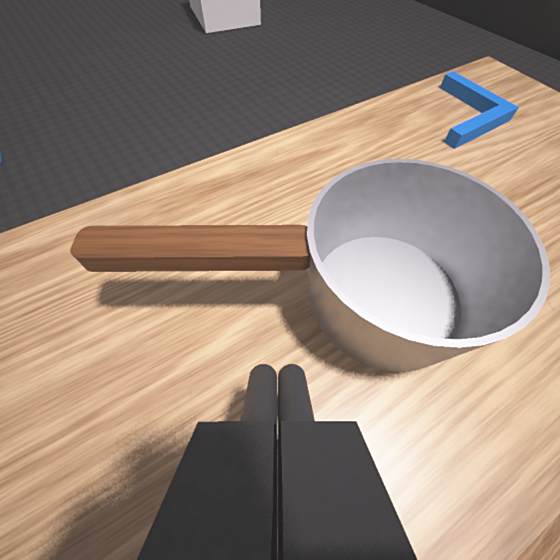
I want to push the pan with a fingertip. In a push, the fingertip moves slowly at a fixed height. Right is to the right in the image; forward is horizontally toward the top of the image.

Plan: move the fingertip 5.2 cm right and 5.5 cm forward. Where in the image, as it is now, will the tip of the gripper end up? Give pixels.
(370, 283)

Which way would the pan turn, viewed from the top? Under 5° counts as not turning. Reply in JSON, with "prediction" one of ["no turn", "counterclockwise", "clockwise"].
{"prediction": "no turn"}

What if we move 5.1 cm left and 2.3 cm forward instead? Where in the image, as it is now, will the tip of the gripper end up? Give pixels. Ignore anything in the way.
(176, 337)

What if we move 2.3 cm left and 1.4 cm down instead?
(231, 390)
